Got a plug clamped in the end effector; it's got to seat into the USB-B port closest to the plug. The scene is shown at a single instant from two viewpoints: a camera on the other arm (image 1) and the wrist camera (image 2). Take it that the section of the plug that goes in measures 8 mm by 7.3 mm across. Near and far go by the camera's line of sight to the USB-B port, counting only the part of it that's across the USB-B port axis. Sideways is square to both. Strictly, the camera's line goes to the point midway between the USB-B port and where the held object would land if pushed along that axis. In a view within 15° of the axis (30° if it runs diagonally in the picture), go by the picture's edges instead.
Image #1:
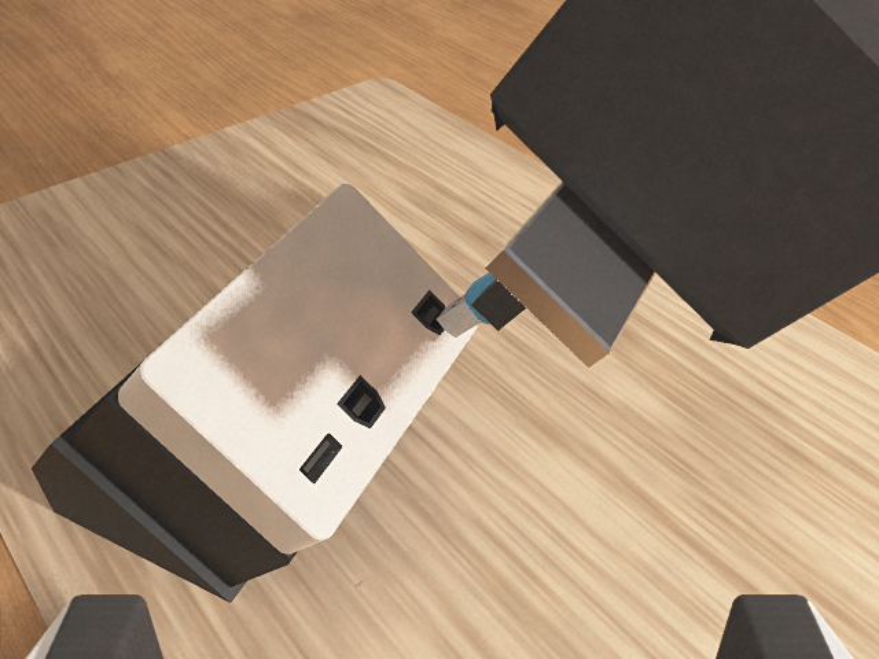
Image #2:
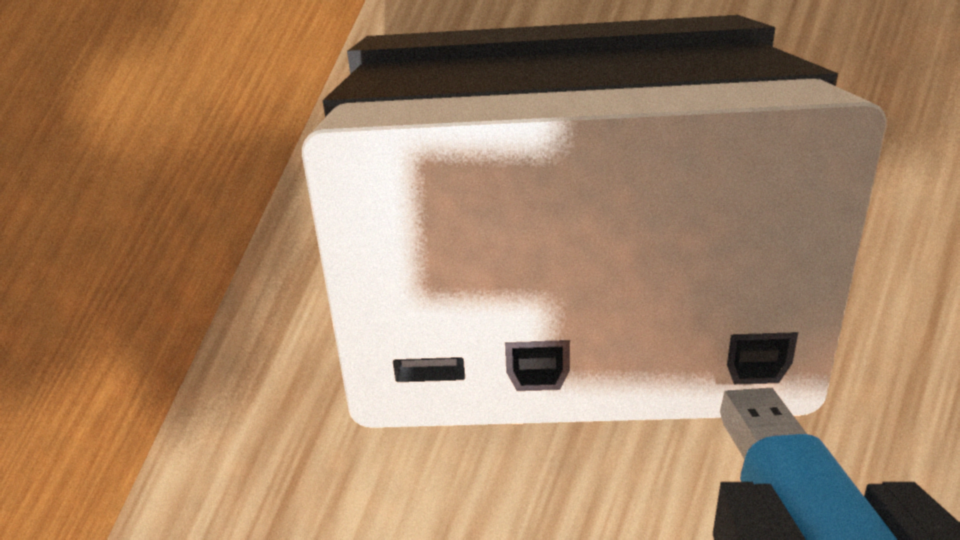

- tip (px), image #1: (450, 322)
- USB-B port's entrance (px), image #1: (433, 314)
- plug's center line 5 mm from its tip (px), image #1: (463, 314)
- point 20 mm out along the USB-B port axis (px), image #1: (476, 283)
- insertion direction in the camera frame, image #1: [-0.57, 0.38, 0.72]
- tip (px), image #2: (743, 405)
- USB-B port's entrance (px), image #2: (760, 359)
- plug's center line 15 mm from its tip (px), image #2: (789, 475)
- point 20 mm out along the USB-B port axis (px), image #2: (809, 438)
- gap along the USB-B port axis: 0.78 cm
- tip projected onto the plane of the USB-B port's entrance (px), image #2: (728, 376)
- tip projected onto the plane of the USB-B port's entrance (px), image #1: (433, 333)

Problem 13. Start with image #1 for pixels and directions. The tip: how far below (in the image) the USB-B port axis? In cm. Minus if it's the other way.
0.46

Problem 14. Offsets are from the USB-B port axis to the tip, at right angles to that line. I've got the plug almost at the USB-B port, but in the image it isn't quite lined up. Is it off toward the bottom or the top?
bottom

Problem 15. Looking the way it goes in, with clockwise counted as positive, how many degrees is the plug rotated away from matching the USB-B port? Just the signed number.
+3

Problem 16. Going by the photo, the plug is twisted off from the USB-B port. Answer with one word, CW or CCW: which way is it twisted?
CW

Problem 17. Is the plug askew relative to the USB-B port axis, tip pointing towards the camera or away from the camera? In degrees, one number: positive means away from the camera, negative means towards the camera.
-7

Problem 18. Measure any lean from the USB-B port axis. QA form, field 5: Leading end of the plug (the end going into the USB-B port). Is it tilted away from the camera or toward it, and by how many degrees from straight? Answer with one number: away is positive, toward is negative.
-7°

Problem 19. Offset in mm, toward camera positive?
4.0 mm

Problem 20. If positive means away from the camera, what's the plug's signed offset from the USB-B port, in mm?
-4.0 mm
